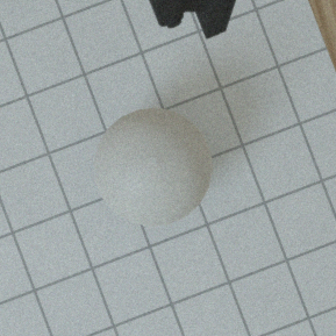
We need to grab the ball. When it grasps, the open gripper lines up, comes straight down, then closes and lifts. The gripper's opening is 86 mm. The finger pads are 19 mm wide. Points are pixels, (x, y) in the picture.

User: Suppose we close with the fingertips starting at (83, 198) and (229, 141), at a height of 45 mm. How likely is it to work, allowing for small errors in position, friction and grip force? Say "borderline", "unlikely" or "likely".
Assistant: borderline
